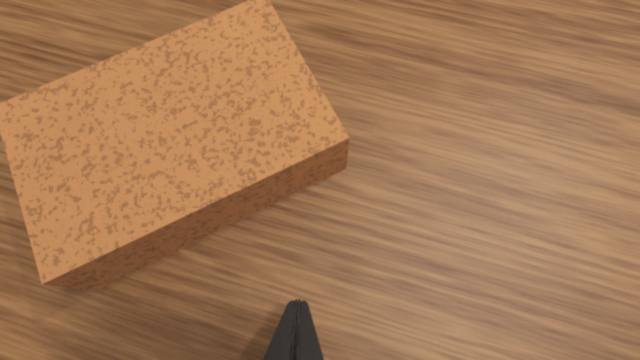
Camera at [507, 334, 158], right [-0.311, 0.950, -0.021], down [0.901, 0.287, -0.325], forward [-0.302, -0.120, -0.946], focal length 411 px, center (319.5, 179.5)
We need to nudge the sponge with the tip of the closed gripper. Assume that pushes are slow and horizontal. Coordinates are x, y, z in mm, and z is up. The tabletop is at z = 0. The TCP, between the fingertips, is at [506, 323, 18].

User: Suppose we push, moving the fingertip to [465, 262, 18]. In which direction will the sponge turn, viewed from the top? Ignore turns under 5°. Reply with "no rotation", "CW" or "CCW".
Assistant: no rotation

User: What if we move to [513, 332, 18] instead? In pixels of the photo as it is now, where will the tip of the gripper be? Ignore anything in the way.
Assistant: [316, 335]

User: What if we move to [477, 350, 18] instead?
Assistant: [399, 247]
